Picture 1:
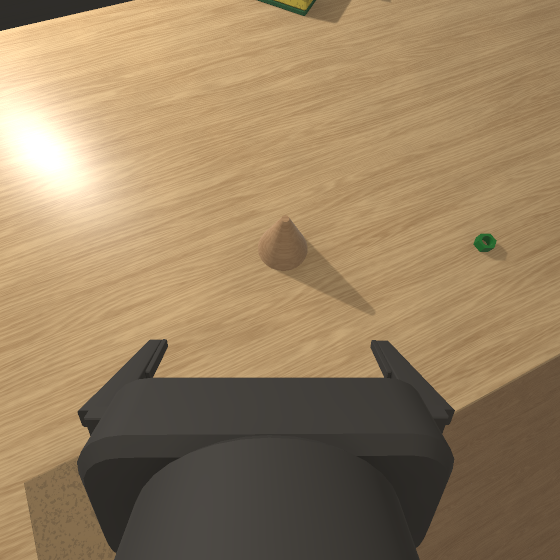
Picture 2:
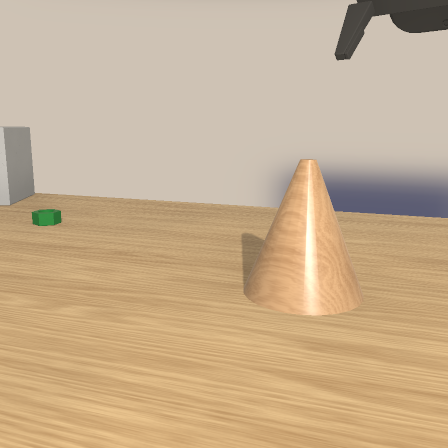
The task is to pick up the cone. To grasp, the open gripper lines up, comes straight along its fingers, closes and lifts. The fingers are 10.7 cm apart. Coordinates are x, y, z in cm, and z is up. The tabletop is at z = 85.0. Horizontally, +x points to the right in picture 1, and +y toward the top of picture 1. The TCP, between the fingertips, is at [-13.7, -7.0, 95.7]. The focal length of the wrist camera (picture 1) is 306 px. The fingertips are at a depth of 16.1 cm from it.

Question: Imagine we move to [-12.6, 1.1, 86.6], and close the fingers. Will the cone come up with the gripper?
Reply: No.
